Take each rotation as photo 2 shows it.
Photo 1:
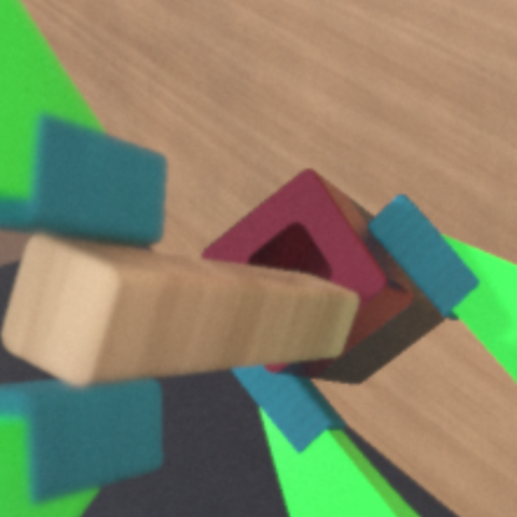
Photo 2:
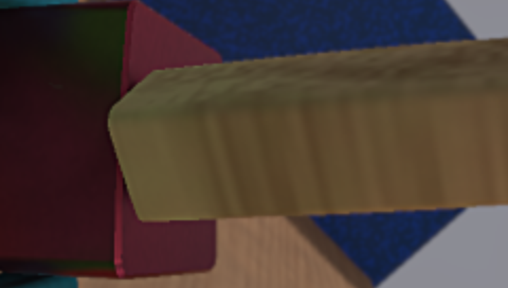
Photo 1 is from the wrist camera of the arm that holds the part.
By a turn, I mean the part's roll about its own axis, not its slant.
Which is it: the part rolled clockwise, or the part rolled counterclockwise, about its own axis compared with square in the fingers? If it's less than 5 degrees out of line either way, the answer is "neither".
Clockwise
